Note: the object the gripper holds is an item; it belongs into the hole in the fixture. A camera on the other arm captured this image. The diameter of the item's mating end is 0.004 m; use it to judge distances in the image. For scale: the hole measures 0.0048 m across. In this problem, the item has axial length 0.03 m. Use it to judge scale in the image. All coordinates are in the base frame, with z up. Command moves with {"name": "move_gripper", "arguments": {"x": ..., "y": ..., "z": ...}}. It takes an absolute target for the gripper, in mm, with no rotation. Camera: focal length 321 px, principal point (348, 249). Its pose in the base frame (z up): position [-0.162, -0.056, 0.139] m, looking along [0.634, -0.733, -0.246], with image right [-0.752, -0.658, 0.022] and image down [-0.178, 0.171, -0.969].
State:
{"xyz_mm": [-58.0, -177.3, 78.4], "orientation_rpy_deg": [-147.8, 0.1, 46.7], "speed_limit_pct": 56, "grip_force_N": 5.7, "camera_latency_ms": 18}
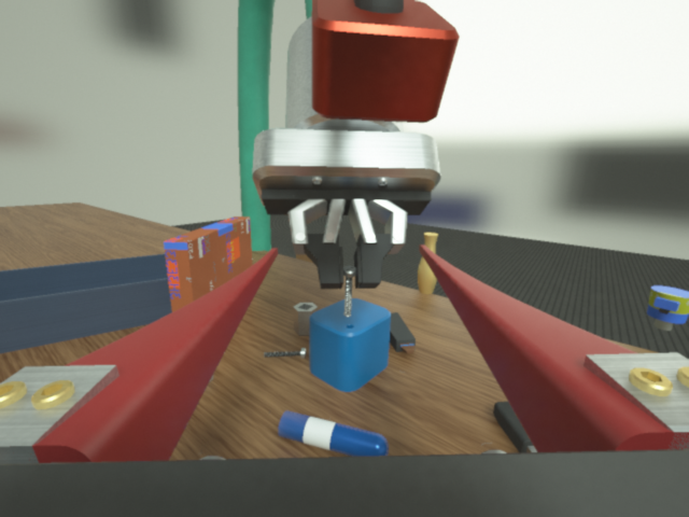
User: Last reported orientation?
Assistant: [-147.8, 0.1, 46.7]
